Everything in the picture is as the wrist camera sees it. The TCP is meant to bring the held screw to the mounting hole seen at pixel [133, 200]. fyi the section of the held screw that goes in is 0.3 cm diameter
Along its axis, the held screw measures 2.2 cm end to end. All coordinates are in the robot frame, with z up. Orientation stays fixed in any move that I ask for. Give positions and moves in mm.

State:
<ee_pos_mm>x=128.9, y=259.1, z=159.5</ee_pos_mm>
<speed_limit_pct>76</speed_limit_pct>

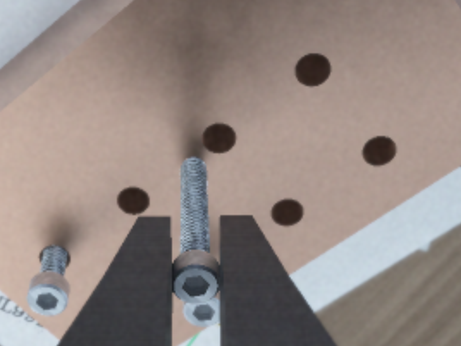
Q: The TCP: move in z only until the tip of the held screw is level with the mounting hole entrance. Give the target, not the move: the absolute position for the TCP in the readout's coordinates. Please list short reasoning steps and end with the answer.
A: Now at x=128.9, y=259.1, z=159.5
Move by x=0.0, y=0.0, z=-1.2
x: 128.9 + 0.0 = 128.9
y: 259.1 + 0.0 = 259.1
z: 159.5 - 1.2 = 158.3
Answer: x=128.9, y=259.1, z=158.3
